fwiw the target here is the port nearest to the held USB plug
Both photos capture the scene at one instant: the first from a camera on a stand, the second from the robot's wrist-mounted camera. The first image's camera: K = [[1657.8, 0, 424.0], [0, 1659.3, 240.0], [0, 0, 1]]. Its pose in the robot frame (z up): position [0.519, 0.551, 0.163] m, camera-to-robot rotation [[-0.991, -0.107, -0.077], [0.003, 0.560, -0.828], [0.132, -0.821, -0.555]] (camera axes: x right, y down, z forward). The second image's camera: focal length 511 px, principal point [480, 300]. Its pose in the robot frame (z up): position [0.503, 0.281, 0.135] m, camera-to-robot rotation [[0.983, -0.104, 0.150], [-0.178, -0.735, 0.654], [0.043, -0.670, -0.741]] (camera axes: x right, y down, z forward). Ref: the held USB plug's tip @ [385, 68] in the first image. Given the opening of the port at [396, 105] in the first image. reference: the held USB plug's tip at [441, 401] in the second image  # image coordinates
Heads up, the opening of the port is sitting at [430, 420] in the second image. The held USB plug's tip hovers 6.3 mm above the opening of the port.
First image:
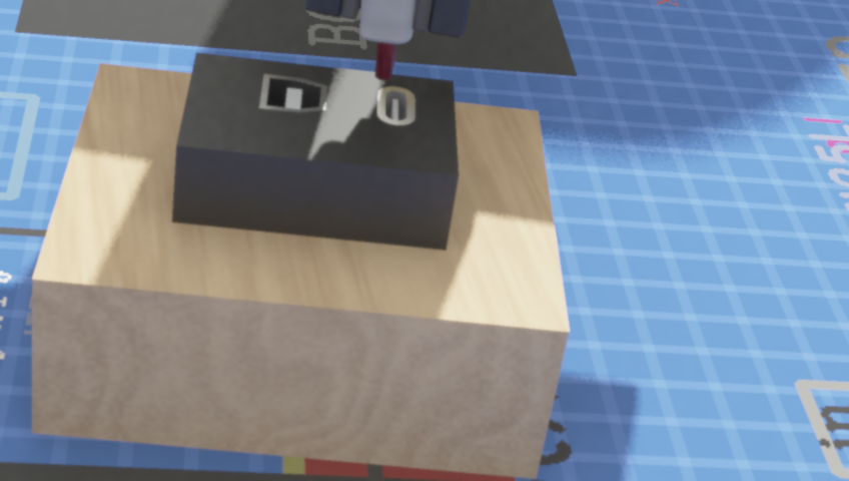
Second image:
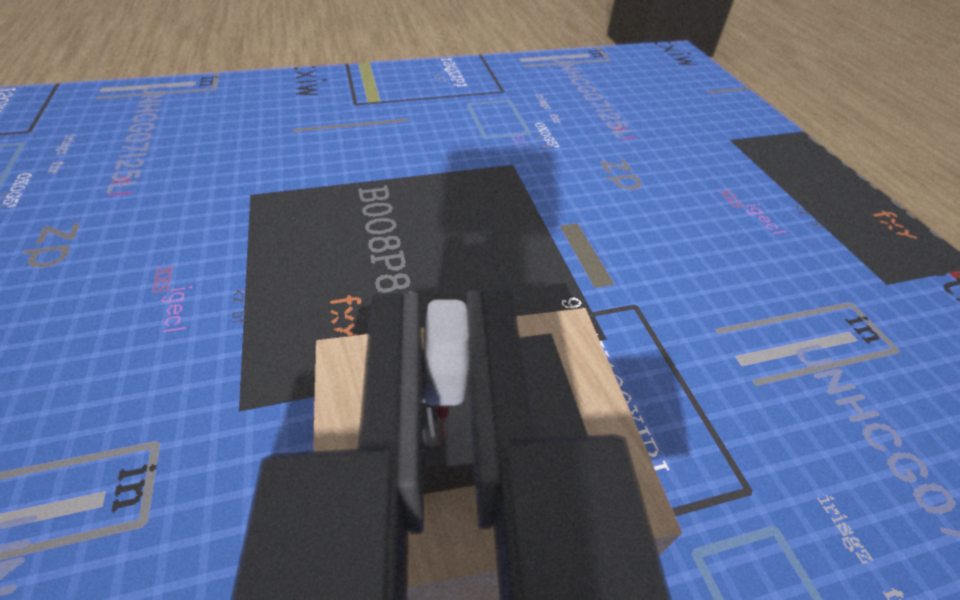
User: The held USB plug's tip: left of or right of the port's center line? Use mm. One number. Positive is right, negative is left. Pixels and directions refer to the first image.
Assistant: -2.4
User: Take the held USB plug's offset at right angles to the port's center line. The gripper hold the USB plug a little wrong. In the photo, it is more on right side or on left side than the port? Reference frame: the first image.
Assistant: Left side
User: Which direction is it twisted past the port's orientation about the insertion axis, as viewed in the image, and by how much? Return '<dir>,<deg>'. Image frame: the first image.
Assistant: clockwise,6
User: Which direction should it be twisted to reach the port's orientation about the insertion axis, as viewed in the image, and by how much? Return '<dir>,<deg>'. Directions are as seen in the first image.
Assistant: counterclockwise,6
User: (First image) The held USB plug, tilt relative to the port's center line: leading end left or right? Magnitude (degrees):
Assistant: right, 3 degrees
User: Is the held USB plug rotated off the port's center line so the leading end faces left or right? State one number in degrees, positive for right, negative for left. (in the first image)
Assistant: 3
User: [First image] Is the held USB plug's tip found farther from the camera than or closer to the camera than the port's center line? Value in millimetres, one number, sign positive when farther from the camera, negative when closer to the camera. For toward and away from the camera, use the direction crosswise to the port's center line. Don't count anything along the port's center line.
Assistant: -0.4
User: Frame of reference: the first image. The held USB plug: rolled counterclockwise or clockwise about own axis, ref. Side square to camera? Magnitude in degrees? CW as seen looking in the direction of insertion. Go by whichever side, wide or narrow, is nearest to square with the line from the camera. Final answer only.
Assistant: clockwise, 5 degrees
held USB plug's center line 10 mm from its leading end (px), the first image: [389, 7]
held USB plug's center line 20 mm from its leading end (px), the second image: [446, 336]
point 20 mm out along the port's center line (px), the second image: [427, 363]
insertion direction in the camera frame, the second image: [-0.04, 0.67, 0.74]
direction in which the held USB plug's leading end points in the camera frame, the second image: [-0.09, 0.68, 0.72]
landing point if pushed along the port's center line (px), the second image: [442, 417]
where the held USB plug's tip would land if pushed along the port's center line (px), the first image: [380, 104]
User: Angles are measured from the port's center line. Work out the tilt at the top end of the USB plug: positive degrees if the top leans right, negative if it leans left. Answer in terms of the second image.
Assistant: +3°
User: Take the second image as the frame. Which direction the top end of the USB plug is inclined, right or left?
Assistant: It is inclined to the right.
